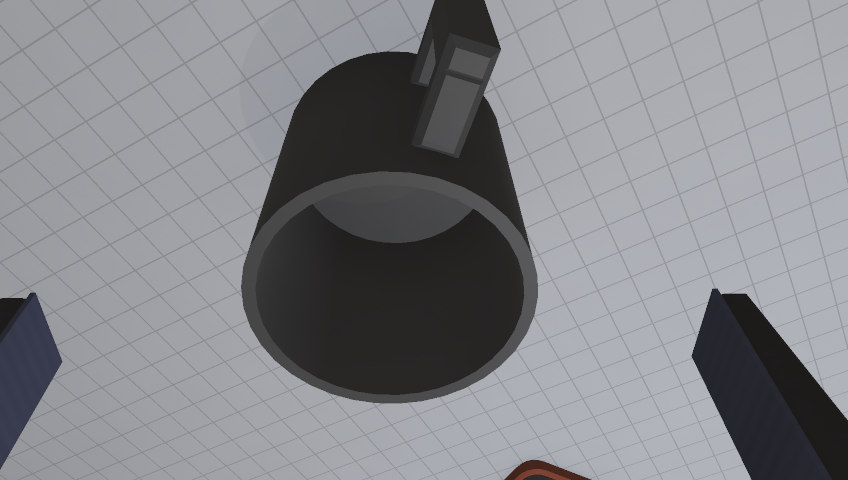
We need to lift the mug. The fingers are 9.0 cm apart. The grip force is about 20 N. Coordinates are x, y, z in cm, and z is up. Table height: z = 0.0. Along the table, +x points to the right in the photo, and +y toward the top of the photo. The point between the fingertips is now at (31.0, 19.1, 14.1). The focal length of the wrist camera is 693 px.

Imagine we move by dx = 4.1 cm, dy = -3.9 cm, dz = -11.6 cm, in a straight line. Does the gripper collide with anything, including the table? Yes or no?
Yes

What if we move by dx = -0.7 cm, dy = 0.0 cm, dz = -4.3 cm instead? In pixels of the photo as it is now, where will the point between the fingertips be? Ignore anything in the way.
(351, 174)

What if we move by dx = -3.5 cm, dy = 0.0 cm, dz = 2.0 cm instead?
(66, 448)
